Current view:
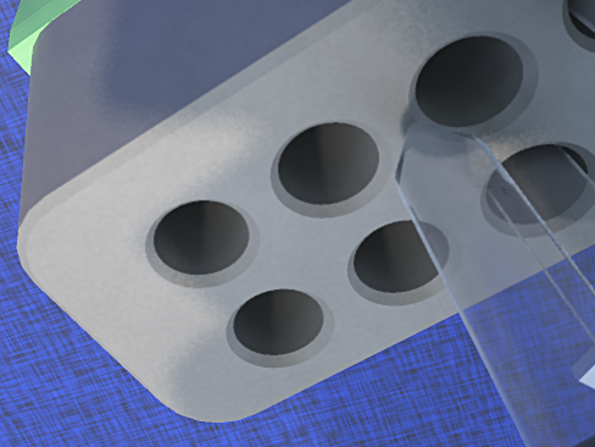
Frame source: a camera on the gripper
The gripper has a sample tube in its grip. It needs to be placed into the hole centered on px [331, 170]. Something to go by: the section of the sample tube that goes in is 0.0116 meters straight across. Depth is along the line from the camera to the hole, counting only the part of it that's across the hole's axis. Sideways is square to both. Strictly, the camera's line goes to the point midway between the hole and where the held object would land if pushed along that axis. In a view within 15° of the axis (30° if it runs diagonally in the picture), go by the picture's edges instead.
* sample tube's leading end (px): (418, 131)
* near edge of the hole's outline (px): (309, 134)
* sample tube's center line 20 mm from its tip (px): (474, 222)
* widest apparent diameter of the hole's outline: 104 px
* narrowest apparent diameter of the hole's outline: 80 px
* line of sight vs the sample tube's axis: 34°
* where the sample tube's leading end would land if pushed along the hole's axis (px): (417, 129)
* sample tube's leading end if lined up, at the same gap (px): (331, 171)
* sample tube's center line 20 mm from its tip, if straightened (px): (486, 232)
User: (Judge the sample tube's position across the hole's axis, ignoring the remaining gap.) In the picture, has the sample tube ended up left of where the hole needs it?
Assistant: No
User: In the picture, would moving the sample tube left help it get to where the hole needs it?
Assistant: Yes
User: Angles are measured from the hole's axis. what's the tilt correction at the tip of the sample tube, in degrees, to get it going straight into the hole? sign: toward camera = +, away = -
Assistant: +6°
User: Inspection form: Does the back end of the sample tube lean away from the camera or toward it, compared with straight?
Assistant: The back end leans 6° toward the camera.
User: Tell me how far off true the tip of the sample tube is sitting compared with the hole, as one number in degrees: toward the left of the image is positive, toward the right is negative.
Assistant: -2°
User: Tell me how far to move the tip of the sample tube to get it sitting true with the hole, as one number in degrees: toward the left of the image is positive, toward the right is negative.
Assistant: 2°
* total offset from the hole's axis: 1.2 cm
